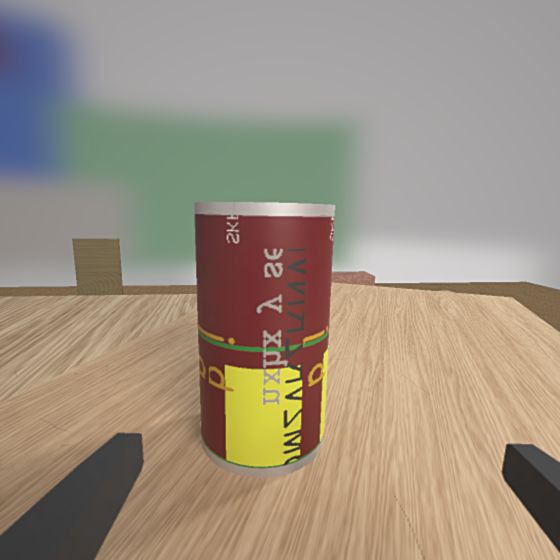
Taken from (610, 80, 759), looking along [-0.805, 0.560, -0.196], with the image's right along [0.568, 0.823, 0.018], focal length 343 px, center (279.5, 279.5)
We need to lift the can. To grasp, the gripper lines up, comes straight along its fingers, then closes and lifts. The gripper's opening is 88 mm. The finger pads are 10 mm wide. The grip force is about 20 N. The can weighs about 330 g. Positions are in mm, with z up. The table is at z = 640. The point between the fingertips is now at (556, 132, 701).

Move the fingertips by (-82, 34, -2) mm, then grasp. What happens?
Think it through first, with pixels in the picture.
Open fingertips: (174, 332) and (352, 337)
Their height above the table: 59 mm
Way in: clear.
The fingers overlap it by 26 mm from their tips.
Width at the pads: 64 mm
Once gripped, the pads press on it about 10° from head-on.
Weight: about 330 g
Center of mass: (264, 325)
The pads can hold that.
Answer: It's held firmly, and lifts cleanly.

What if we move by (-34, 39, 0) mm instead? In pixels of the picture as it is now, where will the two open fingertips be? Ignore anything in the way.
(225, 360) and (452, 366)
